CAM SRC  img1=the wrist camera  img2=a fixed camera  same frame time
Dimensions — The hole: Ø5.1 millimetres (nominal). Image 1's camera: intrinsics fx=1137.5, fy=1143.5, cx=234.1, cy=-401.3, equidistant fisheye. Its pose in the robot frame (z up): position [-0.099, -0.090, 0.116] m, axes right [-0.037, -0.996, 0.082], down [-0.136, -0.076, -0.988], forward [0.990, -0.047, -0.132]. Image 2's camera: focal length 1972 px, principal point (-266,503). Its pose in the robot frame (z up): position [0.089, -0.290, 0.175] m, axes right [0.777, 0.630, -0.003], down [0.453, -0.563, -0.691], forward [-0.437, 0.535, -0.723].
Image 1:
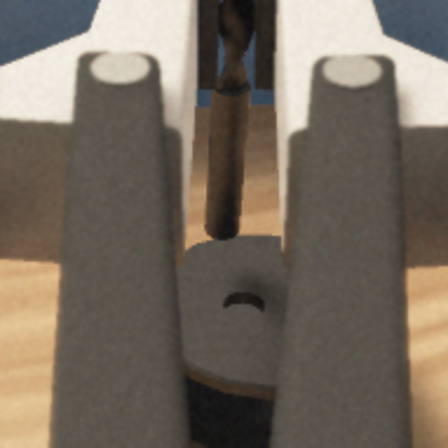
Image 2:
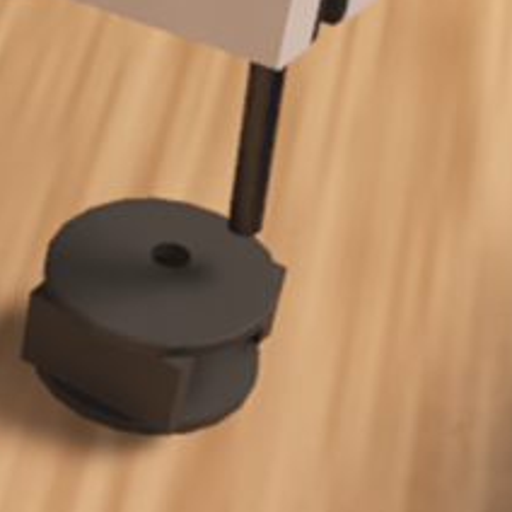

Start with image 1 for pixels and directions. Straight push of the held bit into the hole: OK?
No. Tilt the held bit's top 5.1° away from the camera, pivoting on its leading end. Move the held bit 4 mm right and 7 mm towards the camera. Then push it straight in.
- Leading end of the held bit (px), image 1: (222,230)
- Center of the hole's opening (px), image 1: (244,305)
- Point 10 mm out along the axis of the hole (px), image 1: (251,246)
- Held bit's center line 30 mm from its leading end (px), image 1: (234,41)
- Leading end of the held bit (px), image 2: (244,229)
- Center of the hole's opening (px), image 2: (171,255)
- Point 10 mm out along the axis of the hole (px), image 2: (183,191)
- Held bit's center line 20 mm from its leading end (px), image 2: (265,86)
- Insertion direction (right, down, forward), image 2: [0.00, 0.69, 0.72]
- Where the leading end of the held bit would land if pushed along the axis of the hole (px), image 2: (235,267)
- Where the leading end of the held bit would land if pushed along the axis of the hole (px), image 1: (218,265)

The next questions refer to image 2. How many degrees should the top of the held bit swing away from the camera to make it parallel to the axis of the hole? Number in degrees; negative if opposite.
-3.7
